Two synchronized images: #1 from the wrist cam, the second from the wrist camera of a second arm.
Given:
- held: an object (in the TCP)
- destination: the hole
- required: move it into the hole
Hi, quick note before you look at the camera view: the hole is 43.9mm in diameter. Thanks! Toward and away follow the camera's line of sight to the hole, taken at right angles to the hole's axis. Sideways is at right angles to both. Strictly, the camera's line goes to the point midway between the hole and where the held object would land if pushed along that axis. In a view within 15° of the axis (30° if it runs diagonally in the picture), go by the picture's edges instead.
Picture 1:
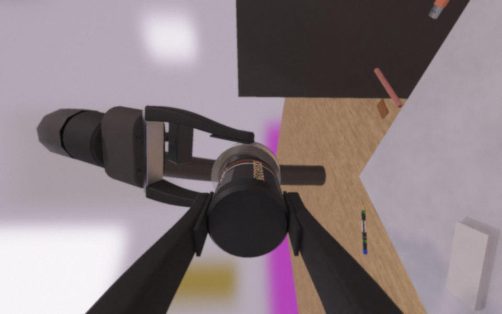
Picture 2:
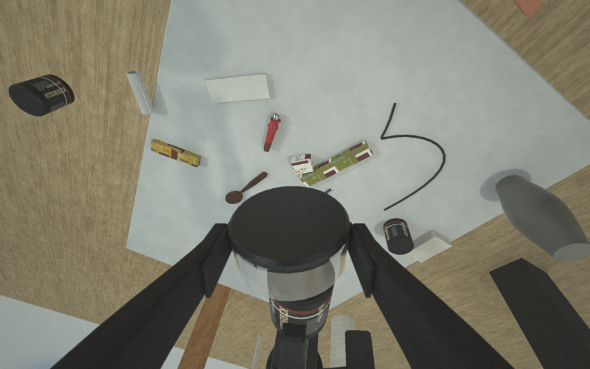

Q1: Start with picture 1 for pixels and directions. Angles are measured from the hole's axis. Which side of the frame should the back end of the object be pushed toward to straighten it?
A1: Left
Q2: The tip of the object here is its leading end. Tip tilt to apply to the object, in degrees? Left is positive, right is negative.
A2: -7°
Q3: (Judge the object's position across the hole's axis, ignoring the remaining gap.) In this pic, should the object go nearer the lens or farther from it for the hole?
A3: Farther
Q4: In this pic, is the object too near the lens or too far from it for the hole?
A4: Too near
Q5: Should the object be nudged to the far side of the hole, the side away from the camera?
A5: Yes
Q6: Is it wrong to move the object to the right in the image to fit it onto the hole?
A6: Yes
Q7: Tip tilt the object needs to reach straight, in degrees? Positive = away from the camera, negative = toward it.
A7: +2°
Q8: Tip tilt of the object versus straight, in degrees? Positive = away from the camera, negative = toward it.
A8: -2°
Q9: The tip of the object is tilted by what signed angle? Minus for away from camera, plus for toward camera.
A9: +2°
